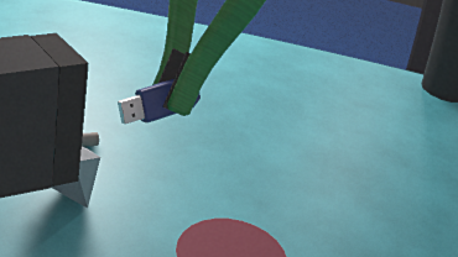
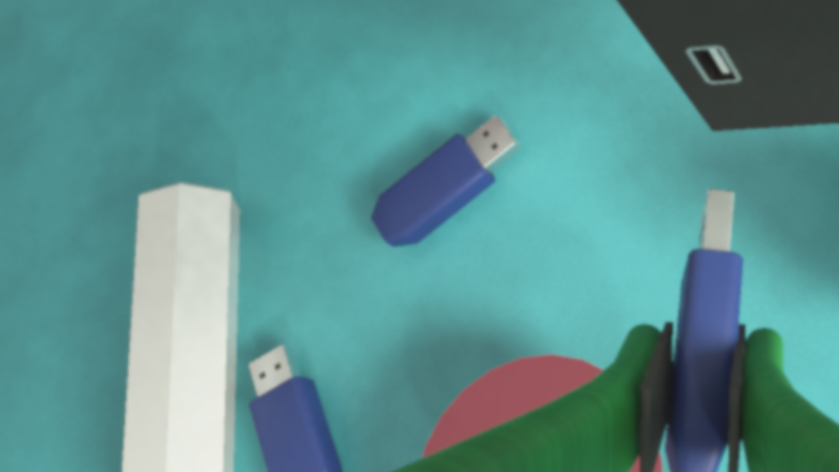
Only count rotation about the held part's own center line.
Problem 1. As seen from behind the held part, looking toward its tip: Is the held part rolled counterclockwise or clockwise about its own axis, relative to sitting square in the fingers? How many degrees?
9° clockwise
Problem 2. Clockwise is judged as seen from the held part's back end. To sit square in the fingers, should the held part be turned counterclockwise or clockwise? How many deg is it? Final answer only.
9° counterclockwise
